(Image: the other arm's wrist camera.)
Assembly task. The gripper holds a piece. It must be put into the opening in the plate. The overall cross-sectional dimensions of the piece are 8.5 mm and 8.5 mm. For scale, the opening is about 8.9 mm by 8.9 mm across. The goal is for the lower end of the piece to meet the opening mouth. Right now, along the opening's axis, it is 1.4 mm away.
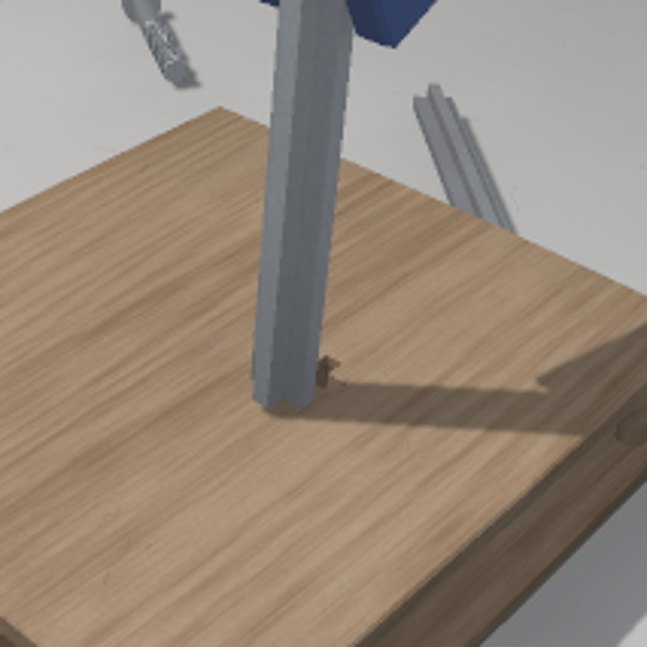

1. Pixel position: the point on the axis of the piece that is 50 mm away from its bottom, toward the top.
(315, 29)

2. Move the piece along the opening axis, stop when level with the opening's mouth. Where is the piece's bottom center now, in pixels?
(281, 398)

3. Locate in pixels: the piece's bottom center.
(281, 389)

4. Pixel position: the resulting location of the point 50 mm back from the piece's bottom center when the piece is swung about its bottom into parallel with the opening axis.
(294, 26)

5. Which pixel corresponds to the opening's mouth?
(312, 373)

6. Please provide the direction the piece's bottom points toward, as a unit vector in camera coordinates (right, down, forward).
[-0.03, 0.75, 0.66]

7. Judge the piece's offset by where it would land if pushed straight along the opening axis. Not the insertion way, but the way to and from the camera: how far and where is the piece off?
5.5 mm too close to the camera

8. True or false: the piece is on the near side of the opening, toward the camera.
True

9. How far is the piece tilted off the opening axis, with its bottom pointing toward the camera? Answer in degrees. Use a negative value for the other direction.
0

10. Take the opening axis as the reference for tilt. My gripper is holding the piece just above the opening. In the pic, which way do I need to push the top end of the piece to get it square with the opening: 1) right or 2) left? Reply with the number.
2

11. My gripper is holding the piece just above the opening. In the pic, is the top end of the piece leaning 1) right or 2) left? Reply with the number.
1
